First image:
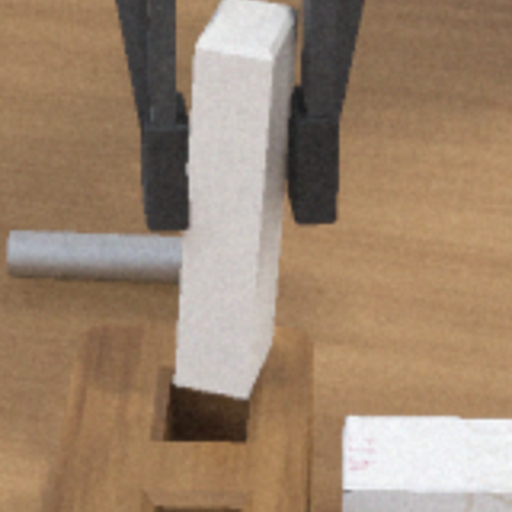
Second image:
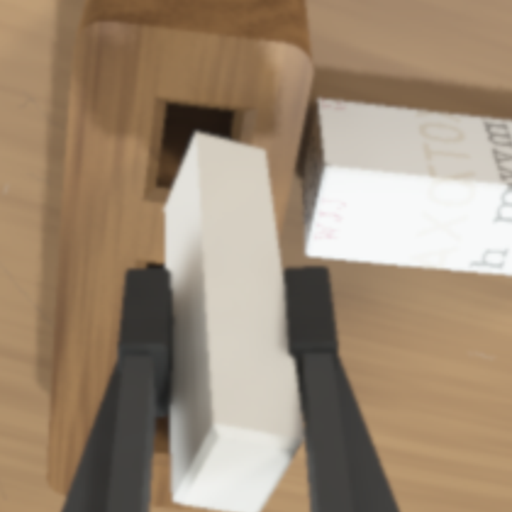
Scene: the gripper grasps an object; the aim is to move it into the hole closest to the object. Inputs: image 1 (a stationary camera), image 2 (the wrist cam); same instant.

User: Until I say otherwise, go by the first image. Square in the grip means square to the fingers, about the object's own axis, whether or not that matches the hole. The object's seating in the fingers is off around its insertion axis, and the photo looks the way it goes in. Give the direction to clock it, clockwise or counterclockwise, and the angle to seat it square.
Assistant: counterclockwise, 20°

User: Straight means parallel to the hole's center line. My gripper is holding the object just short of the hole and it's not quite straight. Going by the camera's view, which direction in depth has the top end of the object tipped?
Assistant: Toward the camera

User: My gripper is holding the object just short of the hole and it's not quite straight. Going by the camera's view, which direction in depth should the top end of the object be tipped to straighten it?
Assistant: Away from the camera

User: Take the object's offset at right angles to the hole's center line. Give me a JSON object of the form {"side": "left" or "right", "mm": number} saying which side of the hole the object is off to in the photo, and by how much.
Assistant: {"side": "right", "mm": 2}

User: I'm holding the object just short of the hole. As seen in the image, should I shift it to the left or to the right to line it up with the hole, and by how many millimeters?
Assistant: To the left, 2 mm

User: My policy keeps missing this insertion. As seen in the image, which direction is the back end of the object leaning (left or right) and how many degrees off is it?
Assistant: Right, 4 degrees

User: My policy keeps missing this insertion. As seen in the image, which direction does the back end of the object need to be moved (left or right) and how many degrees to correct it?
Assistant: Left, 4 degrees

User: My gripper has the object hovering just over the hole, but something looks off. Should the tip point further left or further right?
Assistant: Further right.

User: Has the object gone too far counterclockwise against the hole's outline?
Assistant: No

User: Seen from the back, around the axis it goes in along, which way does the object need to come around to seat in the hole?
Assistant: Counterclockwise
